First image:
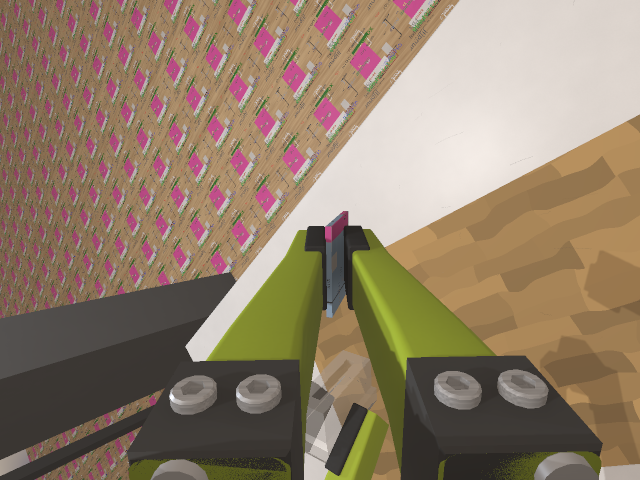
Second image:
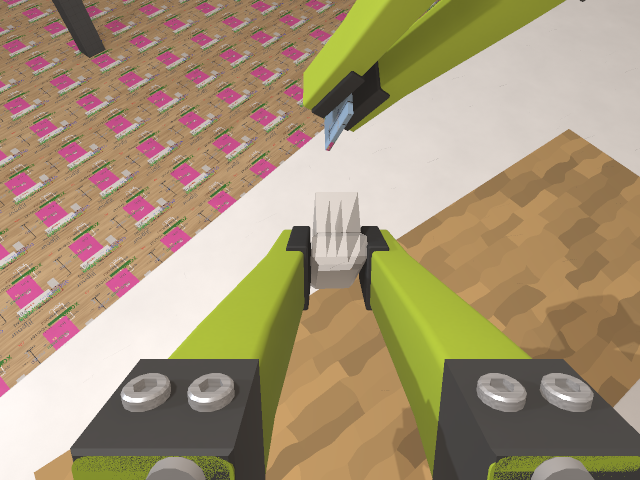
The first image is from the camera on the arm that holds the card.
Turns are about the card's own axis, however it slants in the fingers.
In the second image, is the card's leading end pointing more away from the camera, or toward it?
toward

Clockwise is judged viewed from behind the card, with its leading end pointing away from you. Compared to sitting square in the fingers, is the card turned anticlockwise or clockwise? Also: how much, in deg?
clockwise, 17°

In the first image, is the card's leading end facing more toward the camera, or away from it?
away
